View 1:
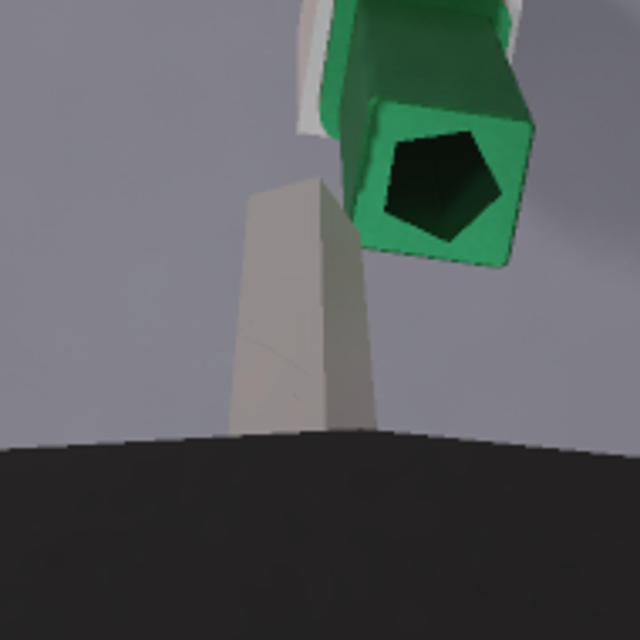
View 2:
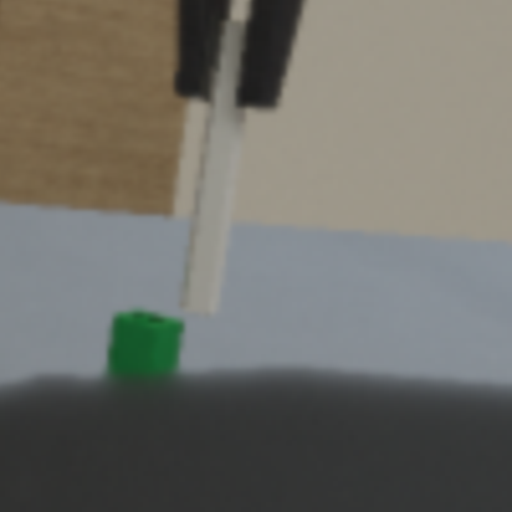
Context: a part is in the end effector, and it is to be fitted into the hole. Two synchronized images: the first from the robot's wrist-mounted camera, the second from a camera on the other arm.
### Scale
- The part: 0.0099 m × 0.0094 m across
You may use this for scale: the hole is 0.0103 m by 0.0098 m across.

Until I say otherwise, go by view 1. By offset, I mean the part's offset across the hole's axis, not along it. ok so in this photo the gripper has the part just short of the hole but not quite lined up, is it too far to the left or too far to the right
too far to the left
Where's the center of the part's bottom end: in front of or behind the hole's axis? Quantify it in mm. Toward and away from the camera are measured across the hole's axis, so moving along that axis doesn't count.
2 mm behind
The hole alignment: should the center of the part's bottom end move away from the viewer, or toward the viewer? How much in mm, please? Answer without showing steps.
2 mm toward
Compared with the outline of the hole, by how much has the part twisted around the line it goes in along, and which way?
Anticlockwise, 7°.
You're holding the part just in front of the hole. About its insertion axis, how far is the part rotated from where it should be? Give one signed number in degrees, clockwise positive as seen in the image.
-7°
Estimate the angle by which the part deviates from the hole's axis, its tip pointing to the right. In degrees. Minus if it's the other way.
0
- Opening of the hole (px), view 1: [440, 184]
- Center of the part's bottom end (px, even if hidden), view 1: [298, 229]
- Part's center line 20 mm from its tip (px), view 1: [297, 321]
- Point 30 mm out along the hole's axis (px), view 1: [470, 319]
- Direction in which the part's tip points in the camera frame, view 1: [0.00, -0.27, 0.96]
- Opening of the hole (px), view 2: [148, 317]
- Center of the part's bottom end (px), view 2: [197, 312]
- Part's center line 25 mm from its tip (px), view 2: [211, 217]
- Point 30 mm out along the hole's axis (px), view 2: [164, 203]
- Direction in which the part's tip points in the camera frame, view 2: [-0.14, 0.99, 0.06]
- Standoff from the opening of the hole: 3 mm
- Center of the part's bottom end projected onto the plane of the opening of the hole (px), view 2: [196, 325]
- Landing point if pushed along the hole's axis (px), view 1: [298, 215]
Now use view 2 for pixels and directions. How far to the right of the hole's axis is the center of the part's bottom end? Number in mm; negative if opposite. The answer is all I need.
12
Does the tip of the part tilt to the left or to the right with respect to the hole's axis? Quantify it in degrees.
0°
